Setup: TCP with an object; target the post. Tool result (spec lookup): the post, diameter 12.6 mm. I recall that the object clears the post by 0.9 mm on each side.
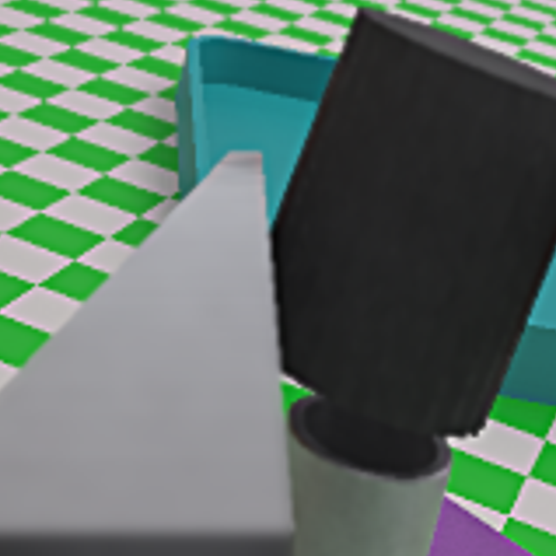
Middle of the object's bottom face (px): (358, 371)
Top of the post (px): (370, 433)
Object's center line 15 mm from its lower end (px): (433, 182)
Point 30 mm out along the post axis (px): (472, 45)
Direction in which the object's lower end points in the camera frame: [-0.36, 0.93, 0.06]
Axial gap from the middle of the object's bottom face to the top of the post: 3.7 mm
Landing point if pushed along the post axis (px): (346, 416)
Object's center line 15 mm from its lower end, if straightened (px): (407, 181)
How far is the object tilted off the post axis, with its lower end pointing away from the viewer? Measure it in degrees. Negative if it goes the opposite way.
-9
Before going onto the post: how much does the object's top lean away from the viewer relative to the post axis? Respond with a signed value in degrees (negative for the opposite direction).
9
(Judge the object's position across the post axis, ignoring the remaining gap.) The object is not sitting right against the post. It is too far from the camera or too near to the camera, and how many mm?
Too far from the camera, by 1.4 mm.
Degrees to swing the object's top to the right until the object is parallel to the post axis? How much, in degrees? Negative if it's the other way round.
-7
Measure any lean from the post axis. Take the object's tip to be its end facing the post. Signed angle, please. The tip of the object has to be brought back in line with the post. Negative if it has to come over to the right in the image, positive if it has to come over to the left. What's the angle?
-7°
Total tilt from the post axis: 11°
